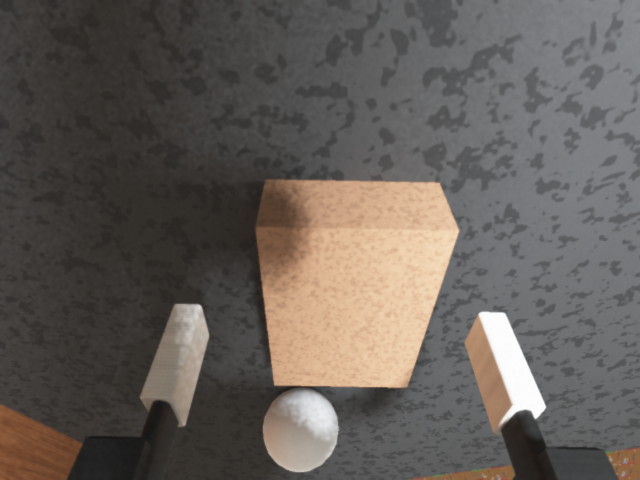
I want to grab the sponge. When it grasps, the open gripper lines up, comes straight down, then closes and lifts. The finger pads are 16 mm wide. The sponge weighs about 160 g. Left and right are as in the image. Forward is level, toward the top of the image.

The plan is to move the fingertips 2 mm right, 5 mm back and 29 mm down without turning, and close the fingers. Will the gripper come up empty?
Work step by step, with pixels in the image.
Open fingertips: (229, 272) and (453, 279)
Their height above the table: 11 mm
Way in: clear.
The fingers overlap it by 18 mm from their tips.
Width at the pads: 66 mm
Once gripped, the pads press on it head-on.
Weight: about 160 g
Center of mass: (345, 297), 10 mm horizontally from the middle of where it's gripped
The pads can hold that.
Answer: No
